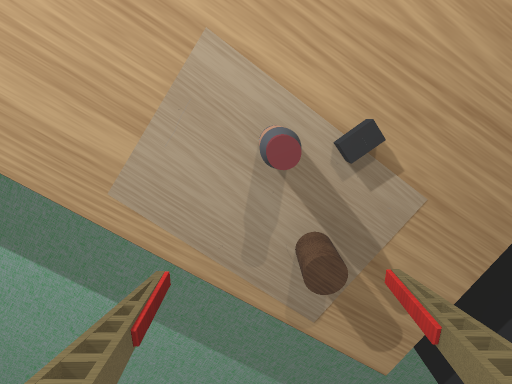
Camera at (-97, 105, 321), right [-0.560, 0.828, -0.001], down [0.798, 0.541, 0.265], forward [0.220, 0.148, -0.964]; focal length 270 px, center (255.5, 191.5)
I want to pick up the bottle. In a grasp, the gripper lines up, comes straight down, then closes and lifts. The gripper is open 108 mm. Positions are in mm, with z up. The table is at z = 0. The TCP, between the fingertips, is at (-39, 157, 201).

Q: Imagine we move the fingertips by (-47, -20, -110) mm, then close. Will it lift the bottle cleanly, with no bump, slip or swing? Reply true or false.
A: true

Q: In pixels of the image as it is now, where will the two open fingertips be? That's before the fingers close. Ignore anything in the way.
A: (216, 151) and (344, 150)

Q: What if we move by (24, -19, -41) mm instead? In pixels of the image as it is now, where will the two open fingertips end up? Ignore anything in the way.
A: (146, 253) and (310, 252)

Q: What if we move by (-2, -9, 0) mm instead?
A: (156, 266) and (373, 264)

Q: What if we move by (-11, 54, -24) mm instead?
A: (269, 285) and (446, 284)

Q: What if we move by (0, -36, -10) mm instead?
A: (116, 232) and (324, 231)

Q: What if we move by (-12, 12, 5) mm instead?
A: (202, 277) and (425, 275)

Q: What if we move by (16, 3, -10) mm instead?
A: (165, 290) and (360, 289)

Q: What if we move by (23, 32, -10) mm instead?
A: (205, 325) and (393, 323)

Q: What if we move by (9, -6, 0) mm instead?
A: (152, 284) and (365, 282)
